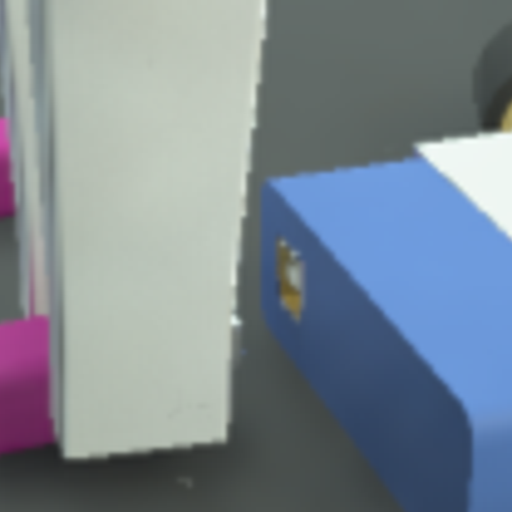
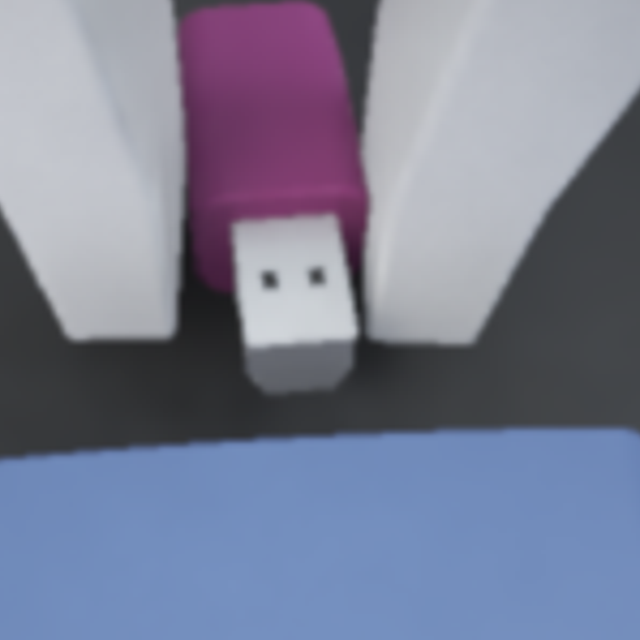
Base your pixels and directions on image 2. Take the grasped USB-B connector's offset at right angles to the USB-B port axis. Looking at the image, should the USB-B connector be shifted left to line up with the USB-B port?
No
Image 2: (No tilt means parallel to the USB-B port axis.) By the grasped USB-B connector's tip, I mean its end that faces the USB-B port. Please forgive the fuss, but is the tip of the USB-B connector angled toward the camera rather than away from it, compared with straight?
Yes
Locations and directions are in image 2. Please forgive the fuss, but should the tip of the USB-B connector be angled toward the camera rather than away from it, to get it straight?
No
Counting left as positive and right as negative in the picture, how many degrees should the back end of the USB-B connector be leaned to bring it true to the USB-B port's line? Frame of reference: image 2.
-2°
